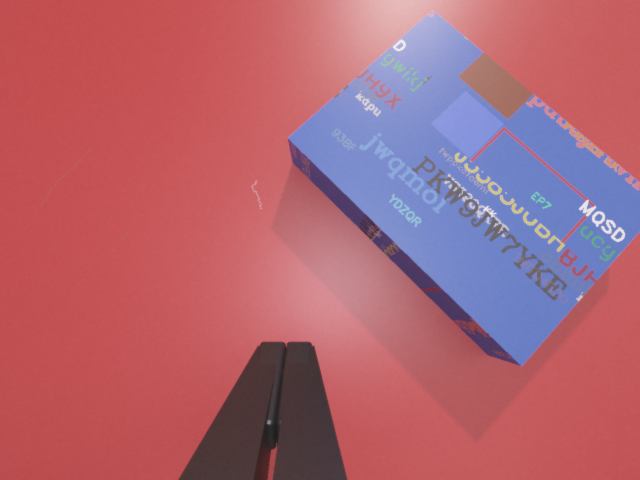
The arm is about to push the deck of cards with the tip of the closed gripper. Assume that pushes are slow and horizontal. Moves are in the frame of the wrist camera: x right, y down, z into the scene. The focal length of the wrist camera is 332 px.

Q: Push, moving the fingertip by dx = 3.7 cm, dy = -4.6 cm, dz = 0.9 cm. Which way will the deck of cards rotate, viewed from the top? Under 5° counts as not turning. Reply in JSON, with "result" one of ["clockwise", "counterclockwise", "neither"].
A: {"result": "clockwise"}

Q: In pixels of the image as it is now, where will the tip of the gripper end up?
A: [402, 204]

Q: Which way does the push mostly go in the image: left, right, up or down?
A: up

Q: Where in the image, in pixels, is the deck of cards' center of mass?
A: [459, 180]

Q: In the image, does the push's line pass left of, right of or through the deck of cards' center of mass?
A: Left of it

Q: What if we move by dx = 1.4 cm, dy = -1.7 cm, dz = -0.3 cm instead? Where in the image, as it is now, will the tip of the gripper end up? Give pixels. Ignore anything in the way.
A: [332, 298]

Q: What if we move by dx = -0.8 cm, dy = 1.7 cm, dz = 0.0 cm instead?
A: [260, 410]
